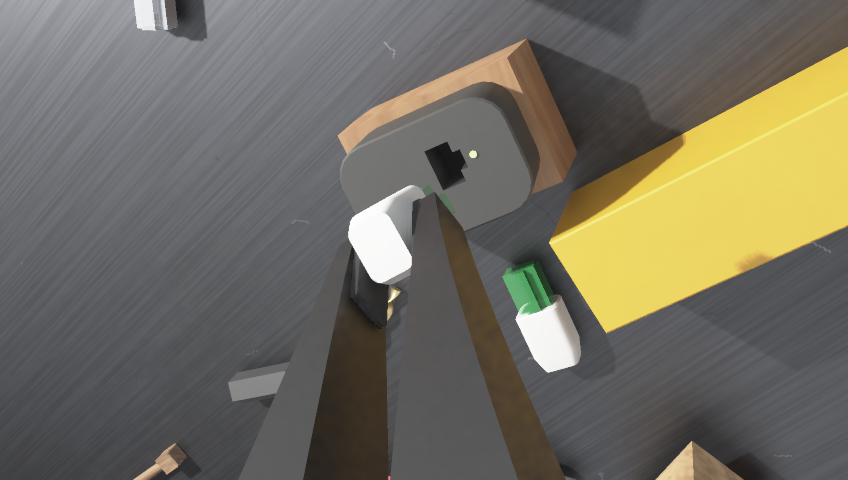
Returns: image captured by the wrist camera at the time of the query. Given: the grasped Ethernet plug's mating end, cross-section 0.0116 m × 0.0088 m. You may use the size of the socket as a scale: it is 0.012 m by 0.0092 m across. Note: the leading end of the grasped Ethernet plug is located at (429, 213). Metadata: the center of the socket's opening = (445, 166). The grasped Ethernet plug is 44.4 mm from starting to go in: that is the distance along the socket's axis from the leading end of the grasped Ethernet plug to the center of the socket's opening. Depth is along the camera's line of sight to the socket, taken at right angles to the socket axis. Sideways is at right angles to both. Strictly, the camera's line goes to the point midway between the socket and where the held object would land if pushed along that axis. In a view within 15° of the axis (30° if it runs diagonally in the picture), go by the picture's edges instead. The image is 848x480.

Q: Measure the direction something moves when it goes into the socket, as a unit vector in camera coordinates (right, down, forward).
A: [0.19, -0.34, 0.92]

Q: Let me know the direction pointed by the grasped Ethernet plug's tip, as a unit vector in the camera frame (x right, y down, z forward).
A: [0.26, -0.20, 0.94]

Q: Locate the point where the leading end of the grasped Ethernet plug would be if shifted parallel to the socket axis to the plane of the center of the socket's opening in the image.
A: (460, 162)

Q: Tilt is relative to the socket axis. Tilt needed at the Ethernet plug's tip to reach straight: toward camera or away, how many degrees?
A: Toward, 5°

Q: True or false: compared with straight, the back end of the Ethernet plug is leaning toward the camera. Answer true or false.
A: true

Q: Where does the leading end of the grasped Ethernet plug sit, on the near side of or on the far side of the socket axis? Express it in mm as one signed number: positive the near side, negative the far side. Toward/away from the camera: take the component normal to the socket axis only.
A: 3

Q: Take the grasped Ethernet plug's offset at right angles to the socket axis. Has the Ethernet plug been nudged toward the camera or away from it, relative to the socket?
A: Toward it

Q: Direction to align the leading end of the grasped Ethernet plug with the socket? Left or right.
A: Left

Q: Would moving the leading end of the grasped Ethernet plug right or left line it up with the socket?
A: Left

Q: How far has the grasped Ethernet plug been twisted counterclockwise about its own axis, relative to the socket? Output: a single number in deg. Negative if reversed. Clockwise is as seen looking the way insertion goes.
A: 6

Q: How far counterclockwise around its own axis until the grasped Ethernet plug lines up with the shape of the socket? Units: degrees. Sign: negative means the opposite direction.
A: -6

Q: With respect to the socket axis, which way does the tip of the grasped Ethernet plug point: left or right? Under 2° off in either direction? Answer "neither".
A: Right

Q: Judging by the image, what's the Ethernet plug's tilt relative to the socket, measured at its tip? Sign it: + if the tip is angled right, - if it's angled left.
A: 7°
